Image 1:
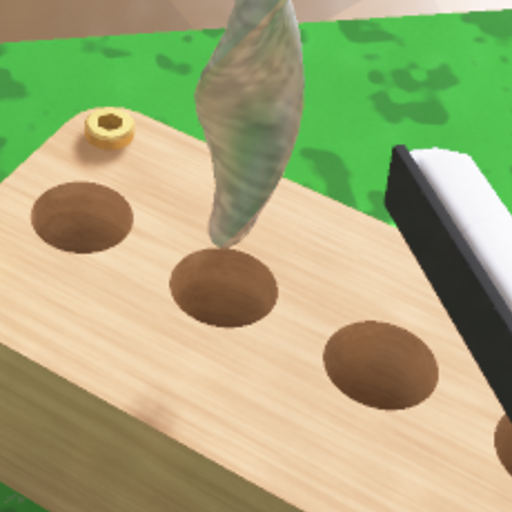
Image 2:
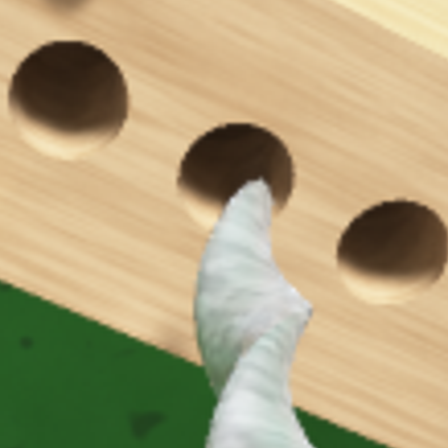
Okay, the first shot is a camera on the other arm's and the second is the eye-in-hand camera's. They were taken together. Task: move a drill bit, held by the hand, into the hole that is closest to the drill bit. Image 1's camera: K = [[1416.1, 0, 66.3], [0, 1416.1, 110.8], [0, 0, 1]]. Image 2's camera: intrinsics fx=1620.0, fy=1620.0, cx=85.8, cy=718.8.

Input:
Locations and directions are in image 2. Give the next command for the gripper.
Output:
It's lined up and straight, so slide it straight in.
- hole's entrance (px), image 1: (223, 286)
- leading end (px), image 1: (234, 214)
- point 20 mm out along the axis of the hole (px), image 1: (241, 151)
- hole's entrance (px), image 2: (236, 180)
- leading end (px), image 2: (243, 231)
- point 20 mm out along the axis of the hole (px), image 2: (247, 275)
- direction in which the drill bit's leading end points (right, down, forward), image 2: [0.02, -0.69, 0.73]
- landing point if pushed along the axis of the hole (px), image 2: (237, 180)
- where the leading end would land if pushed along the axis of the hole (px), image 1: (225, 287)
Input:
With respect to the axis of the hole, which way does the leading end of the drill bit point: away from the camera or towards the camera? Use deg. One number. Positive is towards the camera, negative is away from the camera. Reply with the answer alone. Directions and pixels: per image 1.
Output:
0
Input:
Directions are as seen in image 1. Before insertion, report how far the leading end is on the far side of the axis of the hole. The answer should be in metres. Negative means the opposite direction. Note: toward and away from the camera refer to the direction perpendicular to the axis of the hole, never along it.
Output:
0.000
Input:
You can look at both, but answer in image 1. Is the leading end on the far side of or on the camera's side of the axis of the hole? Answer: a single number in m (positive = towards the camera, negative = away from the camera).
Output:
0.000
